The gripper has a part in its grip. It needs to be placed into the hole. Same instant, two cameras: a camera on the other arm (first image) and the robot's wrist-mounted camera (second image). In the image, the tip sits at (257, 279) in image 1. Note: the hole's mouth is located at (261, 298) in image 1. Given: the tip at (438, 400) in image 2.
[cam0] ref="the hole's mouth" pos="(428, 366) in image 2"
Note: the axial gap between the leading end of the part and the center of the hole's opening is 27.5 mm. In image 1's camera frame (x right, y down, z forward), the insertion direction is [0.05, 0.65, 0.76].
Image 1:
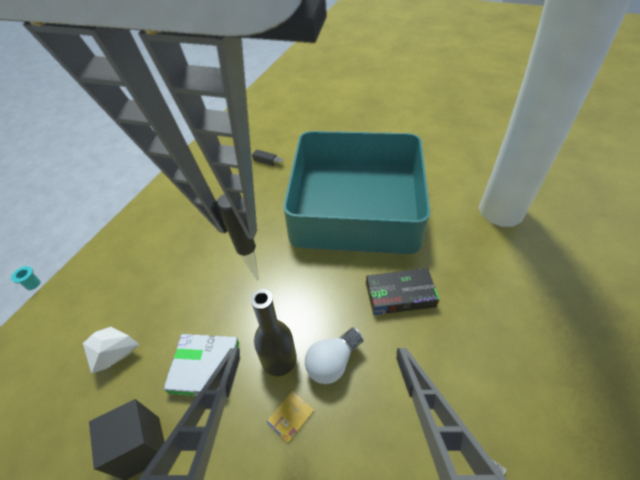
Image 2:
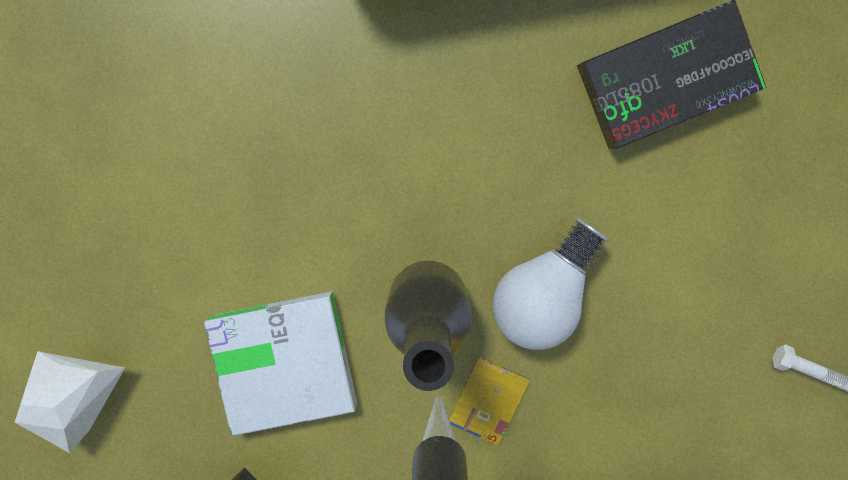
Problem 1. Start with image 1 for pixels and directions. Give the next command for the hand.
Swing the part's back end 2.4 degrees right and 2.6 degrees away from the camera, pivoting on its tip. Shift the part 1.2 mm left and 2.8 mm away from the camera. Then guide it straight in.
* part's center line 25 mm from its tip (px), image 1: (249, 257)
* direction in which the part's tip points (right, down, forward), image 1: [0.08, 0.61, 0.79]
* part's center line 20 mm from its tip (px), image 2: (439, 431)
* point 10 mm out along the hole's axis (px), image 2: (428, 375)
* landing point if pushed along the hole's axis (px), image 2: (437, 371)
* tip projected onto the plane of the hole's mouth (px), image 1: (263, 301)

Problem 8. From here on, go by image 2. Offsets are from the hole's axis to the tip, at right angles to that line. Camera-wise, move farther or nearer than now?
Nearer
